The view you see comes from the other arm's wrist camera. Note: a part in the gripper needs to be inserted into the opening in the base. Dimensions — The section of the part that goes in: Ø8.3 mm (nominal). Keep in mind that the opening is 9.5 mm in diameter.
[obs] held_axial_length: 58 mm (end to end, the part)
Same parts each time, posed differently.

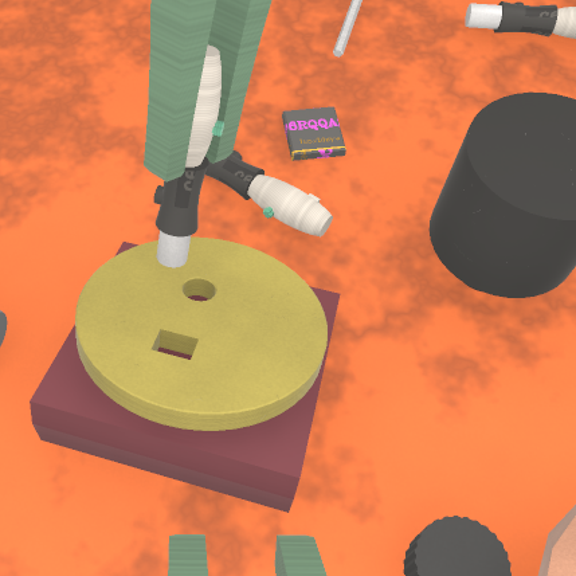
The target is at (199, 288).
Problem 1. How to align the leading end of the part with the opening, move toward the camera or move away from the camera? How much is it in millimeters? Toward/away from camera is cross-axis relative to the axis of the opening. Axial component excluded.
0.6 mm away

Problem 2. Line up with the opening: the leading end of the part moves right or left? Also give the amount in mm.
8.3 mm right

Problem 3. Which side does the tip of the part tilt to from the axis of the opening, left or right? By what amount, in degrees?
3° left

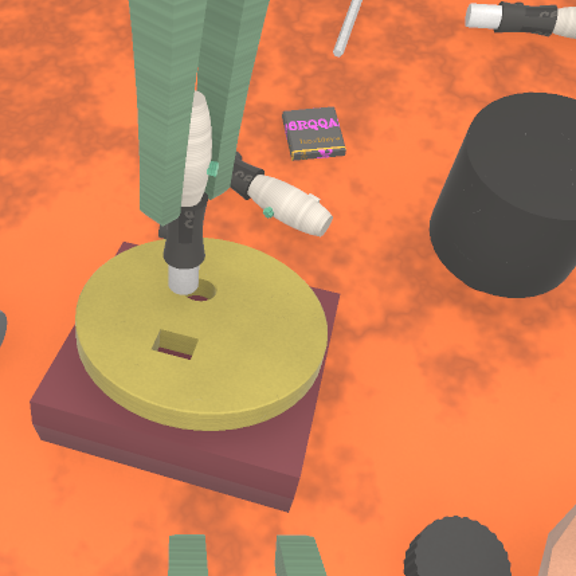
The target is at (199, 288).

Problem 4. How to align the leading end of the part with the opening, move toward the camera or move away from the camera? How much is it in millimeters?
2.1 mm away

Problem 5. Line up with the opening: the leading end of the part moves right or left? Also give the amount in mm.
4.5 mm right

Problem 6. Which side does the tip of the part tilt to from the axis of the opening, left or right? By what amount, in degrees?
3° right

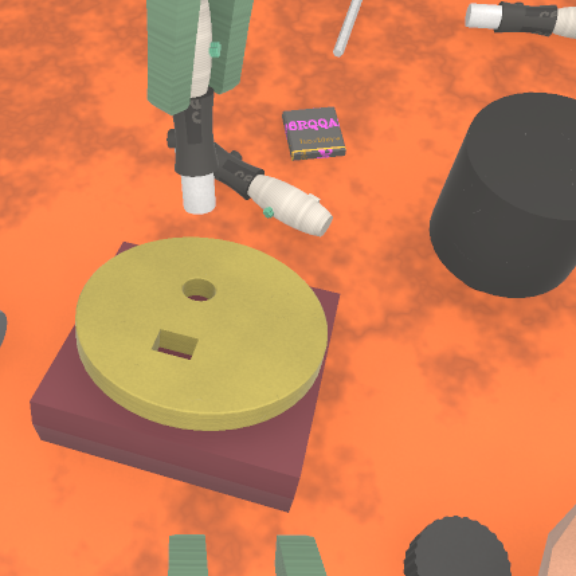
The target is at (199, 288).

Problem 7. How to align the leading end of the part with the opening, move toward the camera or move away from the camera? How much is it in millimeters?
2.3 mm toward

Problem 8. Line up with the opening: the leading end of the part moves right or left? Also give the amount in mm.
2.1 mm right

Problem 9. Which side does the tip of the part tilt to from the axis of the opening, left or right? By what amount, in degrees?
9° right

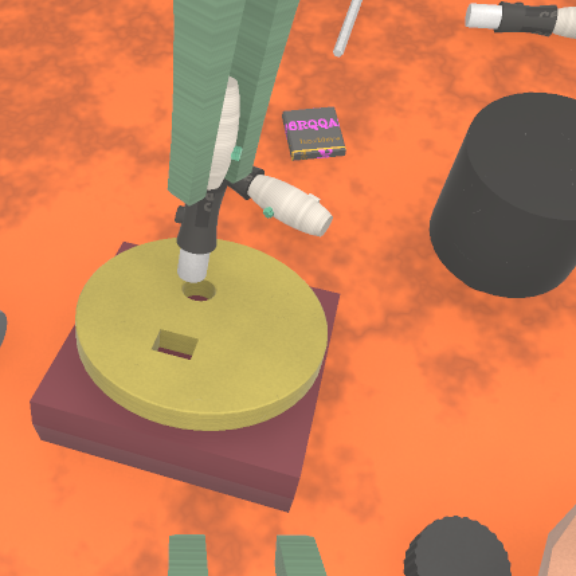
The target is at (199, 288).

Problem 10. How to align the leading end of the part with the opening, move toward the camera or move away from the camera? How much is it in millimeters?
4.6 mm toward

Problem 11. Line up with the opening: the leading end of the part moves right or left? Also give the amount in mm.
2.6 mm right

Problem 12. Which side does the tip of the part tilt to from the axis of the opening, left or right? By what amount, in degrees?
3° left
